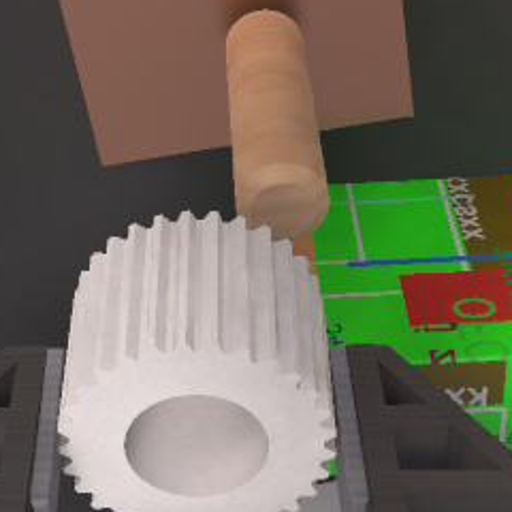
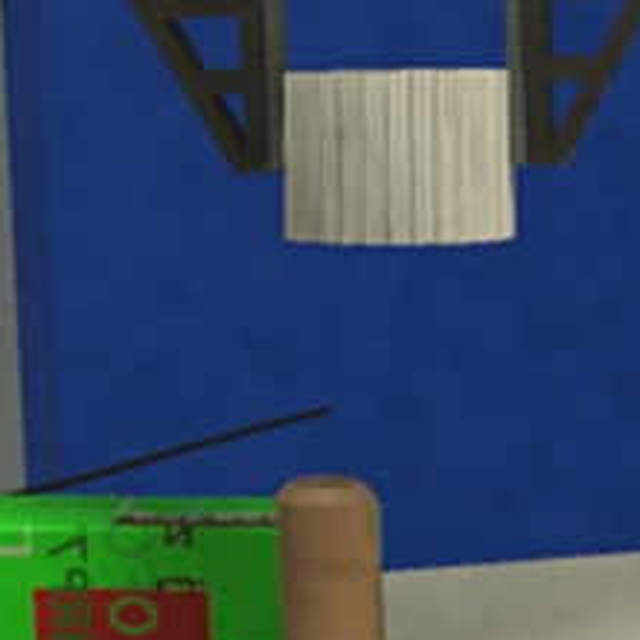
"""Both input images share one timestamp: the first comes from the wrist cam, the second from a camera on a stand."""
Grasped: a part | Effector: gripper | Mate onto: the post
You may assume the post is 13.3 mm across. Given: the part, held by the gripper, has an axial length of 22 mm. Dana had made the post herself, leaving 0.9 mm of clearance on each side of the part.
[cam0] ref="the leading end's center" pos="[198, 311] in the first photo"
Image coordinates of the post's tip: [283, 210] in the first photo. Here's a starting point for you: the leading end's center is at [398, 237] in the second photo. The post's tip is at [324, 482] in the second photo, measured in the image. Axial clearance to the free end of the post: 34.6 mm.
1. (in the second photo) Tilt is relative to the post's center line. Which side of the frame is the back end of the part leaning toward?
Right
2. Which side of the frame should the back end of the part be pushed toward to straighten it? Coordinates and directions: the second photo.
Left
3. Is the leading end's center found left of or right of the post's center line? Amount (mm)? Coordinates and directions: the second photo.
Right, 11 mm
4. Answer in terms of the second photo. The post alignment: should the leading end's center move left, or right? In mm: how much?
Left, 11 mm
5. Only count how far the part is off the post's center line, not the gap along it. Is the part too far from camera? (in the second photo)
No
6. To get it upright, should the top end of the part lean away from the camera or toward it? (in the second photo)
toward
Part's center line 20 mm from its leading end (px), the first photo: [196, 434]
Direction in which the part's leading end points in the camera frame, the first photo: [0.01, -0.62, 0.78]
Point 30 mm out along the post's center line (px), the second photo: [315, 265]
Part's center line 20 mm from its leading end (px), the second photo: [396, 85]
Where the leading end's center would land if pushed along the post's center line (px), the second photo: [409, 495]
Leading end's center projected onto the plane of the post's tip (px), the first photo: [195, 158]
